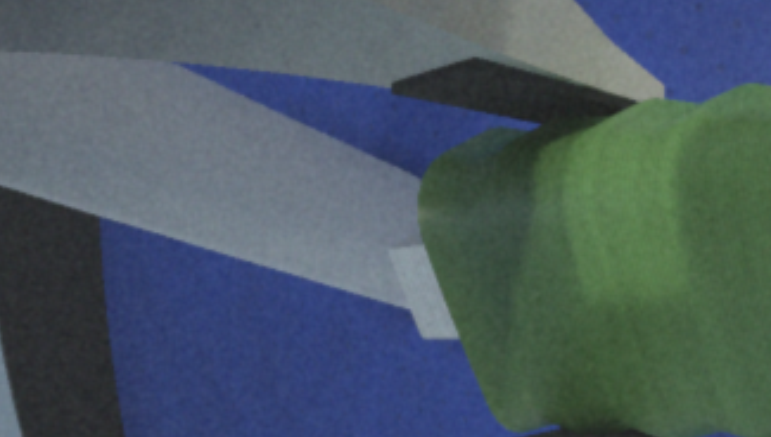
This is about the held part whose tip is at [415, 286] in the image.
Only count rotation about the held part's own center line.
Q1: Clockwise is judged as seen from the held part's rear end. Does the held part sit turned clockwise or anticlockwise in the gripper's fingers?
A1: anticlockwise
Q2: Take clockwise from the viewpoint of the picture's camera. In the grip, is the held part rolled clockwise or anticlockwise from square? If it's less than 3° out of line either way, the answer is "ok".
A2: anticlockwise
